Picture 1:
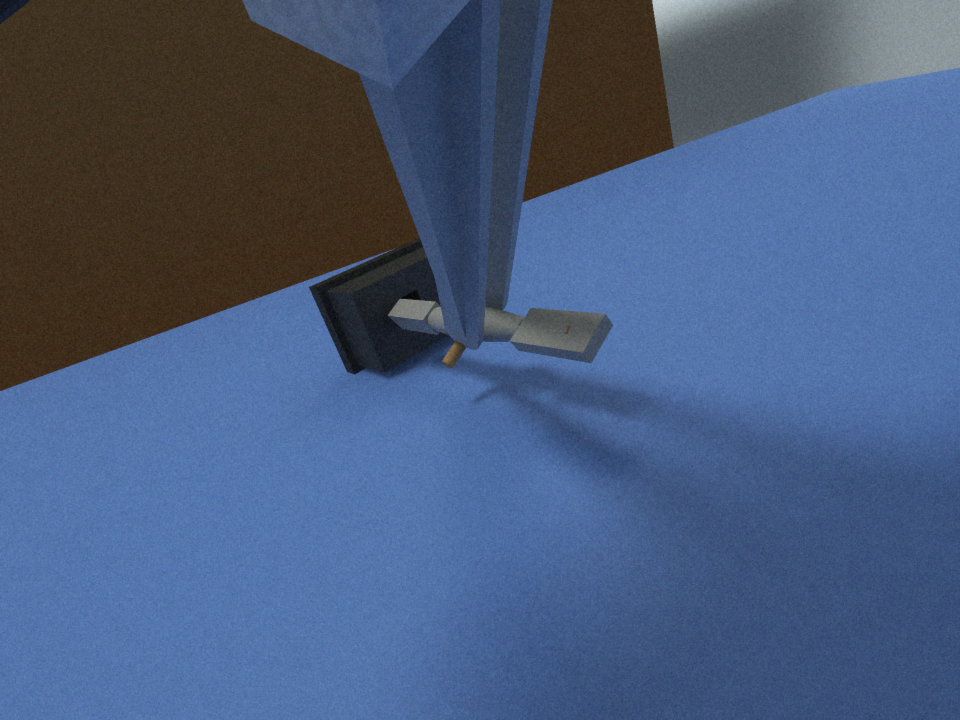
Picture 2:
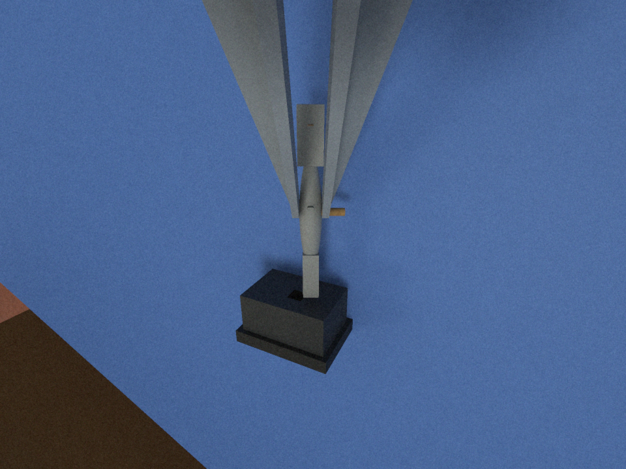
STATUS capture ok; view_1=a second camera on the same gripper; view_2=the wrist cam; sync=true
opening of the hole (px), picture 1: x=412, y=304
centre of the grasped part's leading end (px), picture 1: x=400, y=313
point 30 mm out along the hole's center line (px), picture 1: x=467, y=309
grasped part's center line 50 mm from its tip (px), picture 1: x=504, y=326
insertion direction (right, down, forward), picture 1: [-0.62, -0.13, 0.77]
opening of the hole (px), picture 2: x=297, y=295
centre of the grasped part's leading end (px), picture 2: x=310, y=293
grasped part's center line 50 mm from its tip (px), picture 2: x=310, y=183
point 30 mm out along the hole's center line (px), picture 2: x=296, y=234
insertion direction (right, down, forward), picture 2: [0.00, 0.92, 0.40]
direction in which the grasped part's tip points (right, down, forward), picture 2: [0.00, 0.92, 0.40]
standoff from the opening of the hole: 3 mm
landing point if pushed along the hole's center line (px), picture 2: x=310, y=298
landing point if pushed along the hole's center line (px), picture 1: x=396, y=313

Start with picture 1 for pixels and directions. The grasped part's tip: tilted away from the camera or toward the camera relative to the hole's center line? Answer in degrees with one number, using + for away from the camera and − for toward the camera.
0

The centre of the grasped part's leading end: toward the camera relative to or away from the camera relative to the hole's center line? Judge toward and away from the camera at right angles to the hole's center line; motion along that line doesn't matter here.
toward

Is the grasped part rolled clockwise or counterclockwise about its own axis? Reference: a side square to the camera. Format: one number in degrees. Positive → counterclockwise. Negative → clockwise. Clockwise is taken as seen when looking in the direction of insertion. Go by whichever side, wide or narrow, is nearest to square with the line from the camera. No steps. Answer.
-33

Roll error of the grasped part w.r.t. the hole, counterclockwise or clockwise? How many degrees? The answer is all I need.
counterclockwise, 26°

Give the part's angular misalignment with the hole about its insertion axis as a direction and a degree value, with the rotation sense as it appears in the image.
anticlockwise 26 deg
